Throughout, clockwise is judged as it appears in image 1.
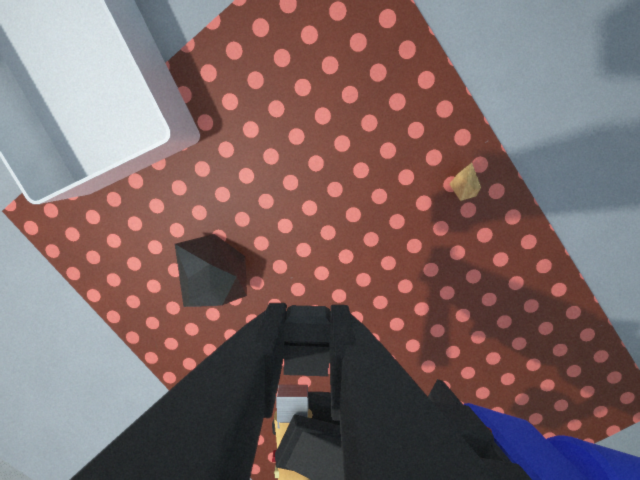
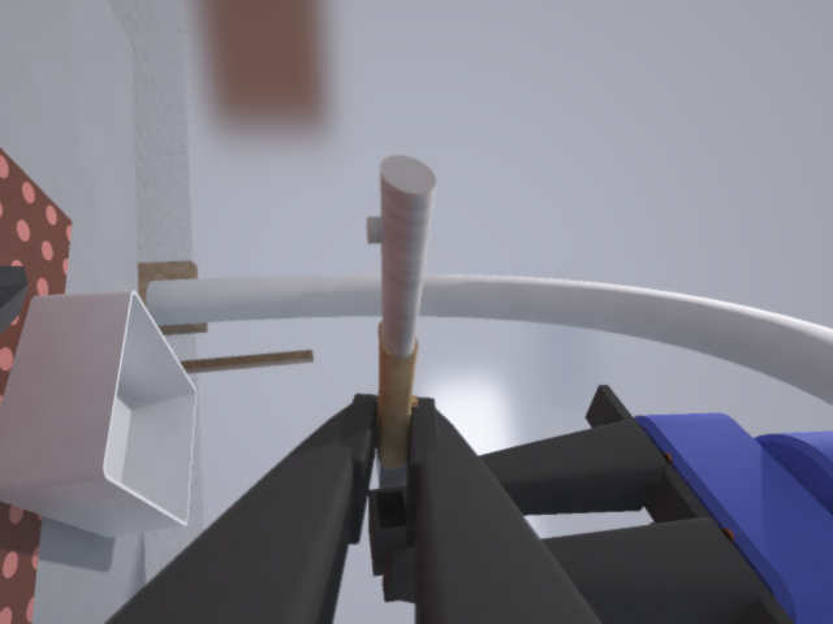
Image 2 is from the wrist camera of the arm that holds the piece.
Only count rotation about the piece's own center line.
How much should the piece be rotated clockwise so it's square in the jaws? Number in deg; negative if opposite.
-11
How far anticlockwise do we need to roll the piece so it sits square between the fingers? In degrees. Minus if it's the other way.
+11
